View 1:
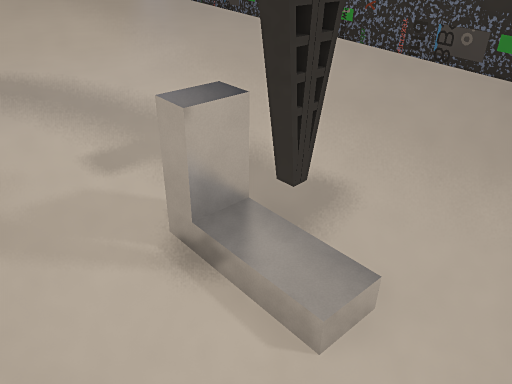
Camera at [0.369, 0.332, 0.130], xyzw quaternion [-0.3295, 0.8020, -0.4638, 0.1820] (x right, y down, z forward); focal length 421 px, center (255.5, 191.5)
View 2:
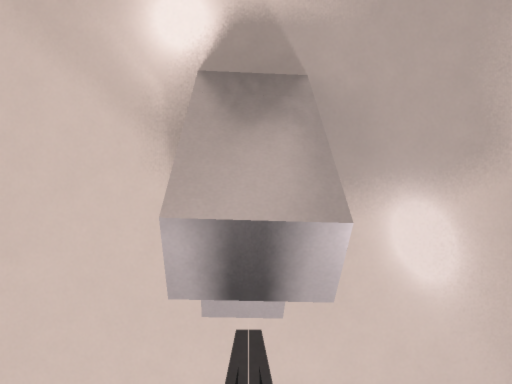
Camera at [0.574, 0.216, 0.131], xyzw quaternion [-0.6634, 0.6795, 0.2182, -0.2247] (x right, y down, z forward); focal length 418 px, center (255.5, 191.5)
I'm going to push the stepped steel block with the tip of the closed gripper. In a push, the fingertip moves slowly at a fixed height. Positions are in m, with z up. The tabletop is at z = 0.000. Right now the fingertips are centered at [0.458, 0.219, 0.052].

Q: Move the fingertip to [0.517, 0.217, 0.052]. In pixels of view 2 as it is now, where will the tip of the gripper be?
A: [248, 188]

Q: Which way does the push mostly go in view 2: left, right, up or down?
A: up

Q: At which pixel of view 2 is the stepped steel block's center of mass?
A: [248, 203]

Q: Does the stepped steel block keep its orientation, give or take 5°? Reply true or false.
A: true
